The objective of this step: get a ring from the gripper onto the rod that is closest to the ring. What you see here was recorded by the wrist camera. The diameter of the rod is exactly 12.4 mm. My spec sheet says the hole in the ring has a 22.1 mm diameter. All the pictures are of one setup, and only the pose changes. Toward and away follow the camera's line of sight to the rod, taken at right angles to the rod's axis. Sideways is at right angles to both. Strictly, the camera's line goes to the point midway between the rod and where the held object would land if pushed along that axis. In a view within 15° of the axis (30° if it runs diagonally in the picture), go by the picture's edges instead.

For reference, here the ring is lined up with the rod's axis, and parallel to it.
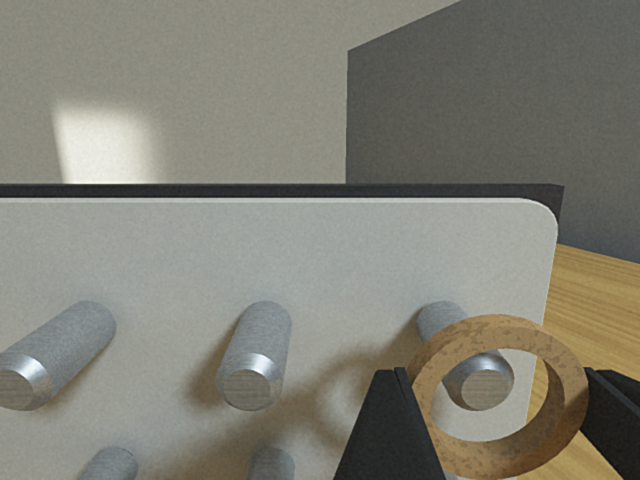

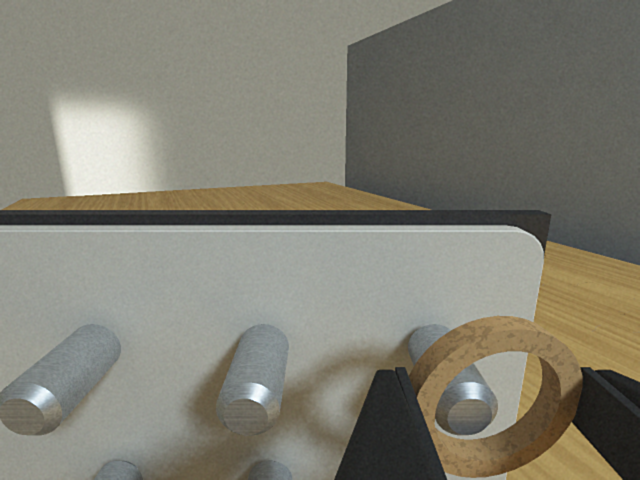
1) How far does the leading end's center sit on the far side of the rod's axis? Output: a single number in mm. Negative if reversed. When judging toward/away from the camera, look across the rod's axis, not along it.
-6.2

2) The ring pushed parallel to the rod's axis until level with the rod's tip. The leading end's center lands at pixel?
(478, 382)

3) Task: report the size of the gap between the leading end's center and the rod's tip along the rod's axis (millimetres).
2.2

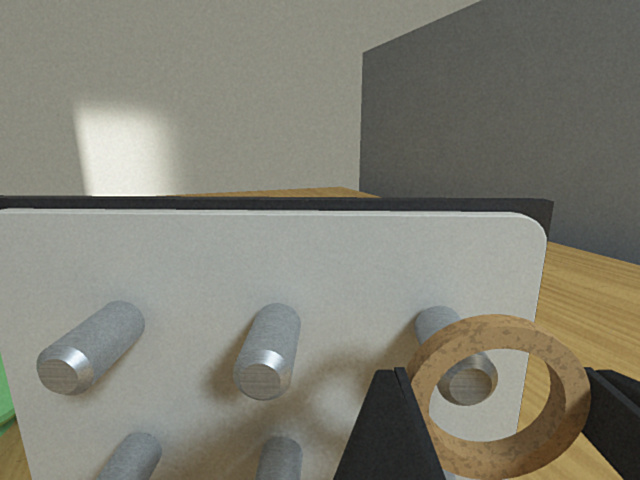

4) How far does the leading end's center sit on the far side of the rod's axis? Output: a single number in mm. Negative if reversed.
-4.2

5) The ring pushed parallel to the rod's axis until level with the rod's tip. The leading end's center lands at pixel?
(471, 366)

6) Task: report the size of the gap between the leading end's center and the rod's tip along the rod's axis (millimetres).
7.3

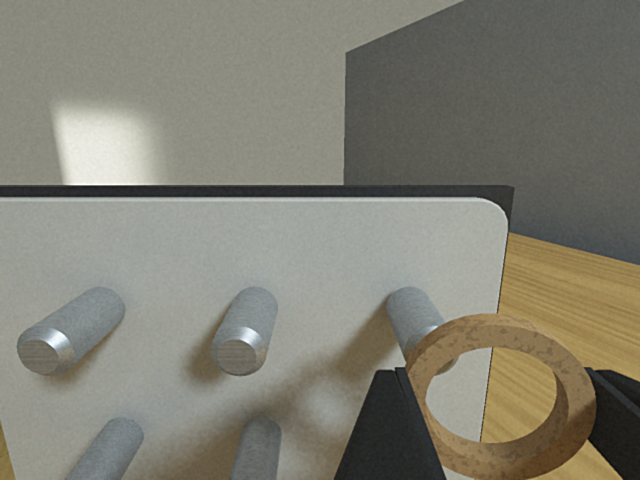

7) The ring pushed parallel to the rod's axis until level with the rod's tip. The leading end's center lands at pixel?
(460, 349)

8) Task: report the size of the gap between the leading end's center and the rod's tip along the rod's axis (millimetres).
13.5
